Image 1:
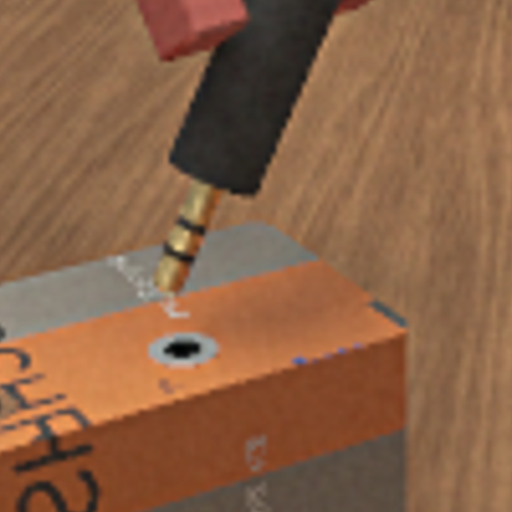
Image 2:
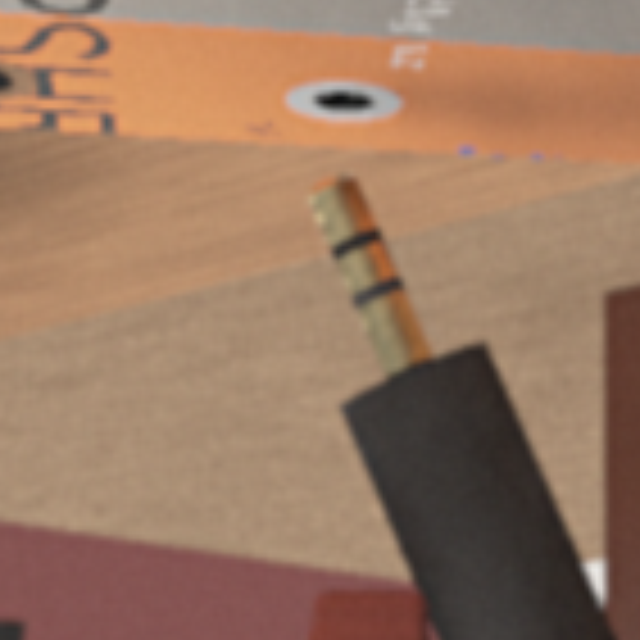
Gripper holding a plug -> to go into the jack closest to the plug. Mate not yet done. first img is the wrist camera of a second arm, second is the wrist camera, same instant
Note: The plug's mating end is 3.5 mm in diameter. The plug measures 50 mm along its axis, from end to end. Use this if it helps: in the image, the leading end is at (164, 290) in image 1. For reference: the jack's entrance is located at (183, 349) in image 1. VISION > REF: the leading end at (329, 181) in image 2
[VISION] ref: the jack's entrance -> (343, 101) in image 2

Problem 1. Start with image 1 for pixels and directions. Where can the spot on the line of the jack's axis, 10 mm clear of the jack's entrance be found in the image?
(178, 267)
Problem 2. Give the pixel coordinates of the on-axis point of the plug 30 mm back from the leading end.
(270, 40)
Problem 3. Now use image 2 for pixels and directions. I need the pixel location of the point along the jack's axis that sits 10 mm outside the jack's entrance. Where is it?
(337, 241)
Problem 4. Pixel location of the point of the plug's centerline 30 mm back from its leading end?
(512, 603)
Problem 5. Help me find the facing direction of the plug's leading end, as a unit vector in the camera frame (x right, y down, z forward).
[-0.41, -0.89, 0.18]
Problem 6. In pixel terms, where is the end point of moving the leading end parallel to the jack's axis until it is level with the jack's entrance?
(334, 89)
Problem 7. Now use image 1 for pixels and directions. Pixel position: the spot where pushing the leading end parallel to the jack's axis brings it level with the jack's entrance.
(167, 343)
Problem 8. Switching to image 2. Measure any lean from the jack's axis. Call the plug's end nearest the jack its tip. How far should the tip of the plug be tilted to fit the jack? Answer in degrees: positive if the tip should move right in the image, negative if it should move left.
+25°
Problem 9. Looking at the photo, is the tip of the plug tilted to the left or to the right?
To the left.
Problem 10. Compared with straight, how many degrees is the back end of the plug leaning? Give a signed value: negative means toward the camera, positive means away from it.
+6°
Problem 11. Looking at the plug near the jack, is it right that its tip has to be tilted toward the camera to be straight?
No
